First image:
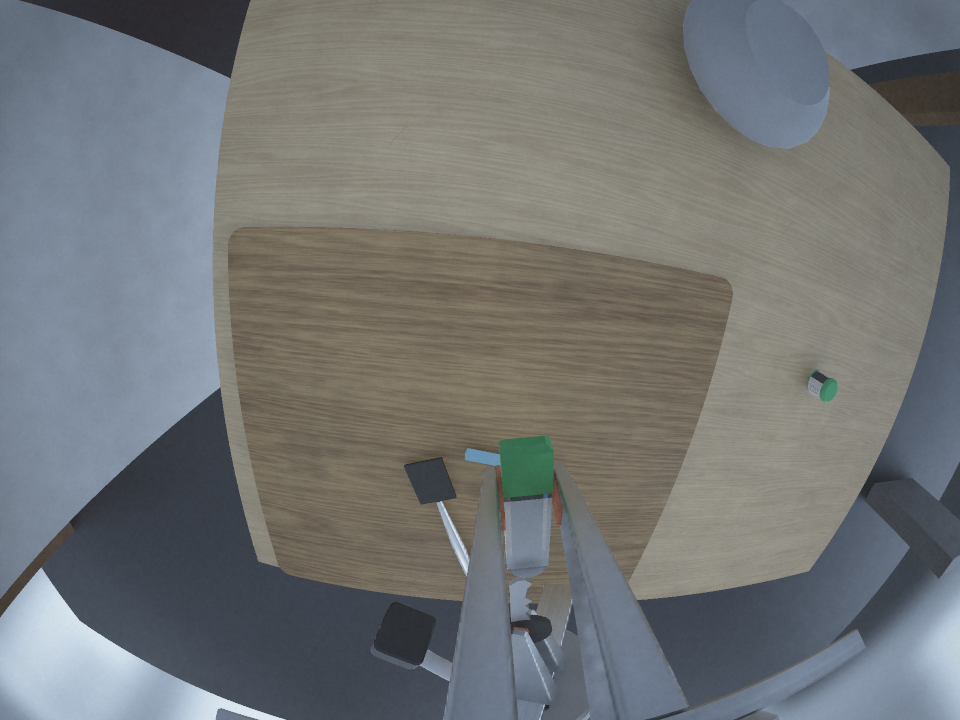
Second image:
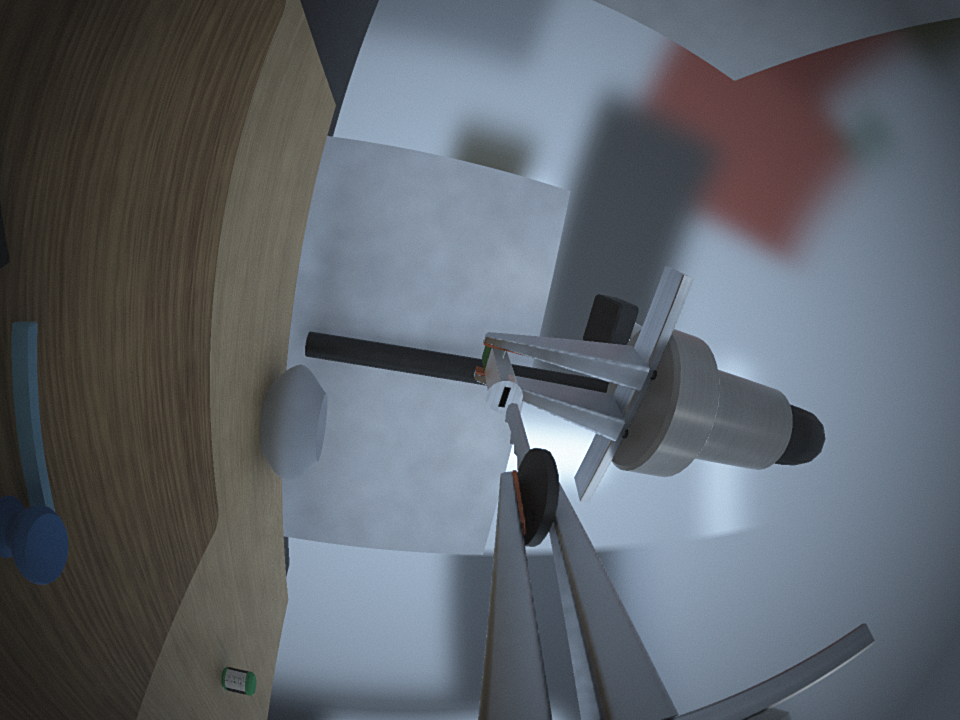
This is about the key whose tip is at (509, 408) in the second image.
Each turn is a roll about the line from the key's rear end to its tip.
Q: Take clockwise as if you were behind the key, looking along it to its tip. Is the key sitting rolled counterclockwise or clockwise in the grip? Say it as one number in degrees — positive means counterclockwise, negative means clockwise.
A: -21
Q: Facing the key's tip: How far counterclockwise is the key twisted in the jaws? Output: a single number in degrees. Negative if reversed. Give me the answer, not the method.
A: 21
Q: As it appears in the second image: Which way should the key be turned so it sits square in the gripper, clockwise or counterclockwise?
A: Counterclockwise
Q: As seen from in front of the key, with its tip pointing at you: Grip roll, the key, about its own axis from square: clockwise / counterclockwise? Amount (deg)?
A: Counterclockwise, 21°
